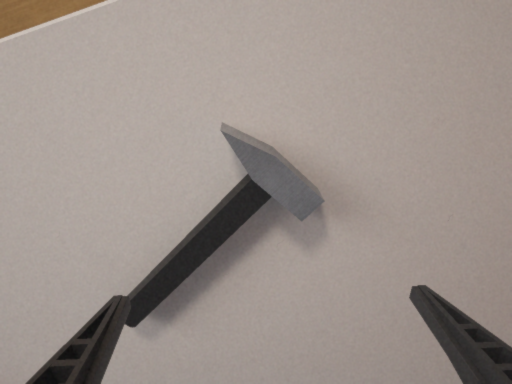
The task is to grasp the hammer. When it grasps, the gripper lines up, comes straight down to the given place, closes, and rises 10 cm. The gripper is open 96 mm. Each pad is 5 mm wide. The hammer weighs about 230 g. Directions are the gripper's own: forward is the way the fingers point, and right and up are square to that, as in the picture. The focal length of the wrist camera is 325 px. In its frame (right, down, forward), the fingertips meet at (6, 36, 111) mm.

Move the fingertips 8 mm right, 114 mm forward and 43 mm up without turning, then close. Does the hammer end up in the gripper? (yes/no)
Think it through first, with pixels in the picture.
Open fingertips: (189, 106) and (347, 105)
Their height above the table: 6 mm
Way in: clear.
Between the pads: nothing. They close 8 mm to the side of it.
Answer: no
